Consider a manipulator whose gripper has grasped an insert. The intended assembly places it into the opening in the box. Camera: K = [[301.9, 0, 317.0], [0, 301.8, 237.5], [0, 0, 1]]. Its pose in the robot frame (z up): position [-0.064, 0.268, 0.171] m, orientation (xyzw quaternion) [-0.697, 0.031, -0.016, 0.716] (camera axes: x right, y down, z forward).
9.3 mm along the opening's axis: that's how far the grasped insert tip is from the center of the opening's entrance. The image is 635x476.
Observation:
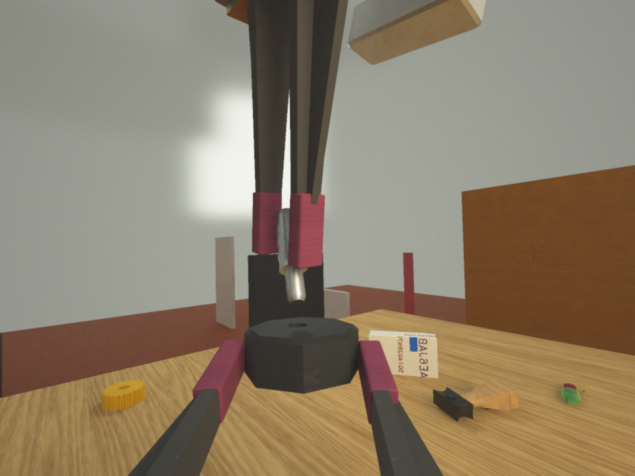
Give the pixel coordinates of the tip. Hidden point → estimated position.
[297, 302]
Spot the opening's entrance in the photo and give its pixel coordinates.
[297, 325]
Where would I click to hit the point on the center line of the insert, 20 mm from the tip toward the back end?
[292, 259]
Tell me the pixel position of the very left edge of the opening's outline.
[287, 325]
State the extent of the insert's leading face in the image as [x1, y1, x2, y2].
[290, 299, 303, 304]
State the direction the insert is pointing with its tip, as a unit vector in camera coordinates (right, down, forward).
[0.15, 0.85, -0.51]
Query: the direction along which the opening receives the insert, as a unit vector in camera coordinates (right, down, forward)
[0.02, 1.00, -0.09]
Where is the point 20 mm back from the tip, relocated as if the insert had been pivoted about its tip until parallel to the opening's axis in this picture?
[296, 253]
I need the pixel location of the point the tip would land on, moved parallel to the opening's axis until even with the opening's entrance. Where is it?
[297, 325]
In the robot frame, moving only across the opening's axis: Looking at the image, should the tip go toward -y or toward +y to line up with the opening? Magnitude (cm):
0.00 cm
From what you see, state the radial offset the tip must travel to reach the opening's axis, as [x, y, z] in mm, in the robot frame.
[0.0, 0.0, 0.0]
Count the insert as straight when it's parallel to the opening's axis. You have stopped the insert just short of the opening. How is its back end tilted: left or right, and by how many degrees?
Left, 6°
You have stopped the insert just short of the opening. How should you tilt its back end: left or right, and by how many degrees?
Right, 6°
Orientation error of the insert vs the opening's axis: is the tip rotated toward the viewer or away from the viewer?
Toward
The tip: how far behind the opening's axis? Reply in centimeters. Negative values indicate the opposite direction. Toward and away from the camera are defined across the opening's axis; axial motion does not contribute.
0.00
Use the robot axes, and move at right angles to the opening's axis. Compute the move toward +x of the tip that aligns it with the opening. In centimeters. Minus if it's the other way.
0.00
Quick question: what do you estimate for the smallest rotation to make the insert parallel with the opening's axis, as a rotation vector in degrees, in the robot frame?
[26, 6, 0]
